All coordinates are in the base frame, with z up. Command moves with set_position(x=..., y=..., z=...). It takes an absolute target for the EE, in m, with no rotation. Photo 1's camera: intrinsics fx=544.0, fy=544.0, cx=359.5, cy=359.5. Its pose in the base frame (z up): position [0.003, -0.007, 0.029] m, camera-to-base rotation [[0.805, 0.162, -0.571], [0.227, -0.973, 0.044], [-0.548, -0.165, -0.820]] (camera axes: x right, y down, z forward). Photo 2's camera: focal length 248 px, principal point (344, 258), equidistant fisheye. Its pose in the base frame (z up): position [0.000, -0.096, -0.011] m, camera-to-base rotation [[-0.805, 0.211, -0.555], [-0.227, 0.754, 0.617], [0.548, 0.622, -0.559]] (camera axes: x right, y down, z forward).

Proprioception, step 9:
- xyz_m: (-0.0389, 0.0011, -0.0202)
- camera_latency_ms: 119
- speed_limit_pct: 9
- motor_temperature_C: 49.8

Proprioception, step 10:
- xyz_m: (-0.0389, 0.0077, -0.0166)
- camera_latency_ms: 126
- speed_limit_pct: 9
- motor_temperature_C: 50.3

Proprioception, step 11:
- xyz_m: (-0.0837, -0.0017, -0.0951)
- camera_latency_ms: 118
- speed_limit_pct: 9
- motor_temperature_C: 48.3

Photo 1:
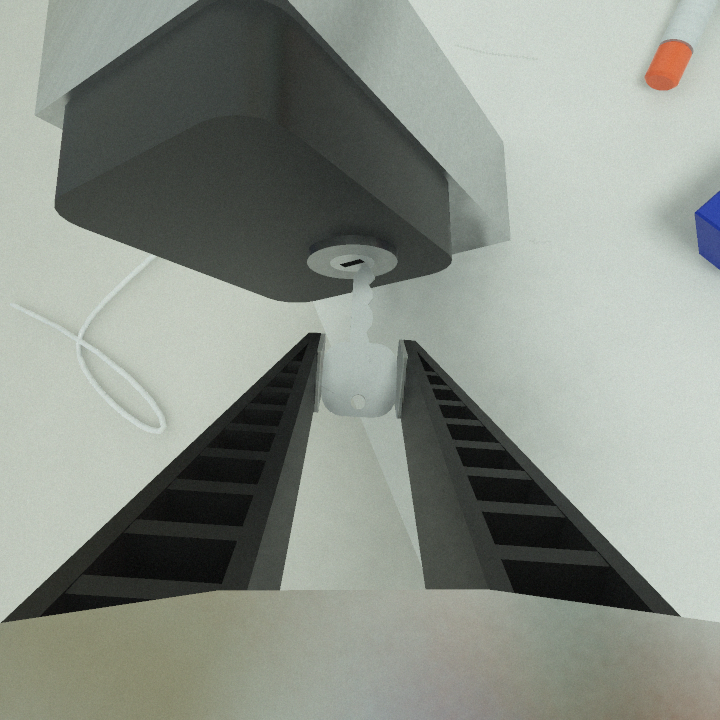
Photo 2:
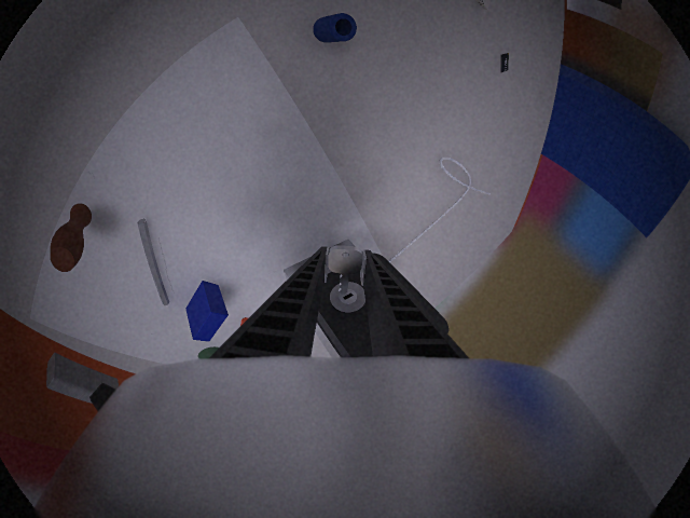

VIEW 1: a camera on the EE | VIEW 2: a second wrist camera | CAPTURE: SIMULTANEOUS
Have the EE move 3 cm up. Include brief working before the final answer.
Now at (-0.0837, -0.0017, -0.0951)
Move by (0.0000, 0.0000, 0.0300)
x: -0.0837 + 0.0000 = -0.0837
y: -0.0017 + 0.0000 = -0.0017
z: -0.0951 + 0.0300 = -0.0651
=> set_position(x=-0.0837, y=-0.0017, z=-0.0651)
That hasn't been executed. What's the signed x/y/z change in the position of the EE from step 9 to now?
(-0.0448, -0.0028, -0.0749)
